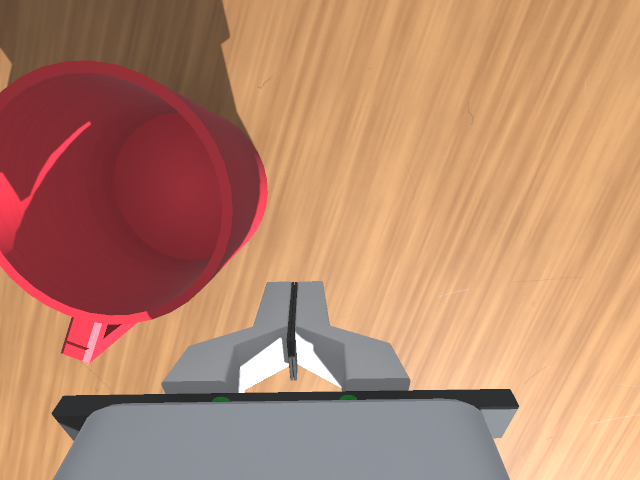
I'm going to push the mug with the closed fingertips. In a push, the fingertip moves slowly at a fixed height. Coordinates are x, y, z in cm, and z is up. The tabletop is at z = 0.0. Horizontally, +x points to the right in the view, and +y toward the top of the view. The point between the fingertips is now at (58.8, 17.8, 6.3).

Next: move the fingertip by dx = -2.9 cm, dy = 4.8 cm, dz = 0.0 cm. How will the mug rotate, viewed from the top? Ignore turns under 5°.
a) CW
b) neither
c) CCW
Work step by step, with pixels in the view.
The push goes from (296, 301) to (216, 182).
In the view, it goes mostly up.
The center of mass is at (160, 204). Projected to the push's height, it's at (125, 211).
The push's line passes right of the center of mass.
Pushing up, right of the center of mass, turns it counterclockwise.
Answer: c
